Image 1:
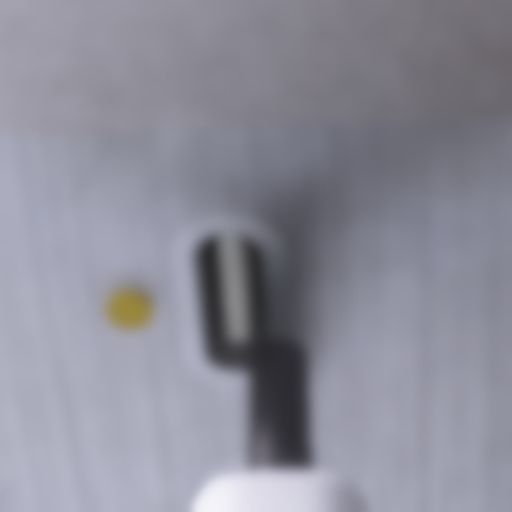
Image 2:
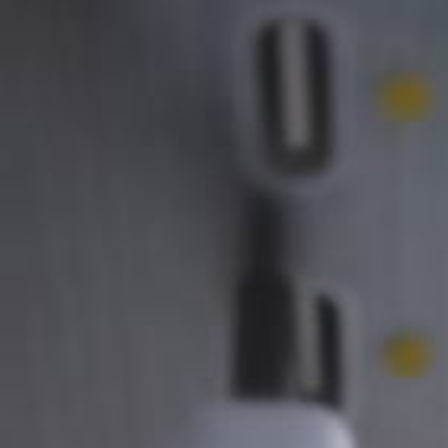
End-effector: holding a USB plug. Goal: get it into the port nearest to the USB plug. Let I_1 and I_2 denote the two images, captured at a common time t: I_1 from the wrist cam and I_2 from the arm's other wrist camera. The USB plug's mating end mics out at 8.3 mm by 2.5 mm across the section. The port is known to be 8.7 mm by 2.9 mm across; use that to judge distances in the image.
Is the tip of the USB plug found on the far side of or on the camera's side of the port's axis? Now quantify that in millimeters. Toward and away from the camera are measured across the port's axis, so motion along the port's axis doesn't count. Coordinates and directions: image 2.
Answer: Camera's side, 3.9 mm
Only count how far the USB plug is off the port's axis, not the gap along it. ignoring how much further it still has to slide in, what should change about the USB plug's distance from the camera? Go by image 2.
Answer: make it farther
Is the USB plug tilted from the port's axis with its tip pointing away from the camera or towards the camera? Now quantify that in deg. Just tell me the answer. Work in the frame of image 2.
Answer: 0.0 degrees
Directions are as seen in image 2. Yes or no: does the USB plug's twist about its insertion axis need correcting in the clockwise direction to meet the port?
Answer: No
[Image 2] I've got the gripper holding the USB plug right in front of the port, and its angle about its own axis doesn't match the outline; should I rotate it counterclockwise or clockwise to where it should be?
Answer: Rotate it 2.8° counterclockwise.
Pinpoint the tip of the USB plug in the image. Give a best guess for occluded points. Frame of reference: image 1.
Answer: (279, 399)
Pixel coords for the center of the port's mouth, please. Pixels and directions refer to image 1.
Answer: (233, 303)
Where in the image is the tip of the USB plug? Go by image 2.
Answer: (264, 332)
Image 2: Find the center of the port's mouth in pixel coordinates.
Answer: (308, 358)
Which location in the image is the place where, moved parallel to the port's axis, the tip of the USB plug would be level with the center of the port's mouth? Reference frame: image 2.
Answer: (264, 298)
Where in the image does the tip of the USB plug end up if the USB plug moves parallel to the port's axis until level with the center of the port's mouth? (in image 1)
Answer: (279, 364)
